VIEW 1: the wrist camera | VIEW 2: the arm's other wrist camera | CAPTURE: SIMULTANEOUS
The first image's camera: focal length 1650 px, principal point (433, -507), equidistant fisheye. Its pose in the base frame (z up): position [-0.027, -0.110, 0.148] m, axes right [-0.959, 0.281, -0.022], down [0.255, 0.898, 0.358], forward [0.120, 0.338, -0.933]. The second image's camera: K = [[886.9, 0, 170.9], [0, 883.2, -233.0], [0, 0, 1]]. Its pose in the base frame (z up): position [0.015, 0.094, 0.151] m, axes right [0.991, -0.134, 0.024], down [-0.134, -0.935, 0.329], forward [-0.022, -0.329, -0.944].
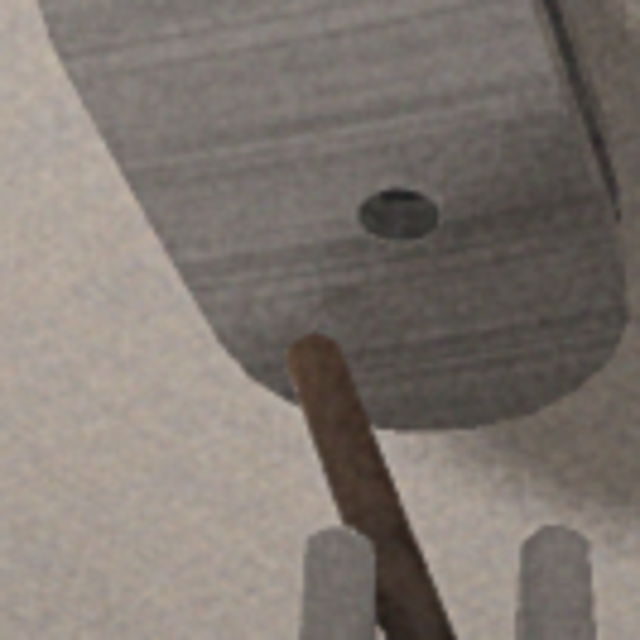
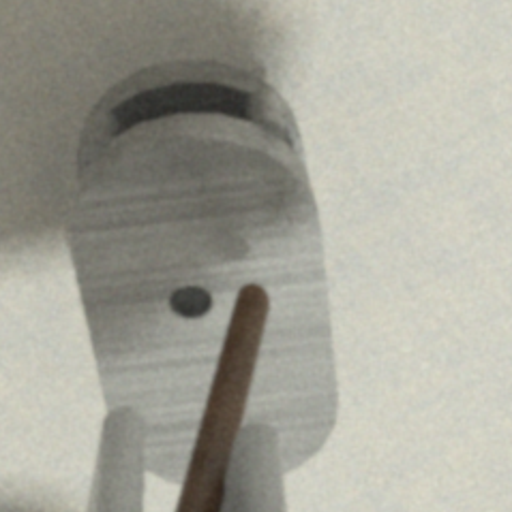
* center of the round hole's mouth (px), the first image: (399, 218)
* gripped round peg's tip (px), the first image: (308, 340)
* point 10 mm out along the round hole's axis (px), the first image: (394, 312)
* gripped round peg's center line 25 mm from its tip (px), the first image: (400, 587)
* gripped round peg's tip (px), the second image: (256, 288)
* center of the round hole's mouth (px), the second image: (191, 303)
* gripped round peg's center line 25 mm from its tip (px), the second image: (207, 474)
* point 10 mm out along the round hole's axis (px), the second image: (194, 370)
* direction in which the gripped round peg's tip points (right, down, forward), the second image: [0.30, -0.27, 0.91]
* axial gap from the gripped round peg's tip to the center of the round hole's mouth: 5.1 mm
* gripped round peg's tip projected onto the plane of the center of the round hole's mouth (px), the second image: (252, 256)
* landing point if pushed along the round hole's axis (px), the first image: (312, 294)
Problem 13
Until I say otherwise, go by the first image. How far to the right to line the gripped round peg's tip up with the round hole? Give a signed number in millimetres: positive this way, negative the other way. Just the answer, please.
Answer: +6.4
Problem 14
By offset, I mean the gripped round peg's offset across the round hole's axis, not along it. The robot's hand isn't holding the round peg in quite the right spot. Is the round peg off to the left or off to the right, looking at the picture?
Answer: It's off to the left.
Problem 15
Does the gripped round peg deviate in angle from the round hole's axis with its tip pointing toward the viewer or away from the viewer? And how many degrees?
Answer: away, 2°
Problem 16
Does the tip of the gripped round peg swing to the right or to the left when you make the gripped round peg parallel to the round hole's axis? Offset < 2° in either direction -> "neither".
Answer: right
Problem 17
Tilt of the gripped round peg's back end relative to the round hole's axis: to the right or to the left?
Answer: right
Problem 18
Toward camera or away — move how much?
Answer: 10.3 mm toward the camera.
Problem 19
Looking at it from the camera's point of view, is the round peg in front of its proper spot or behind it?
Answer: behind
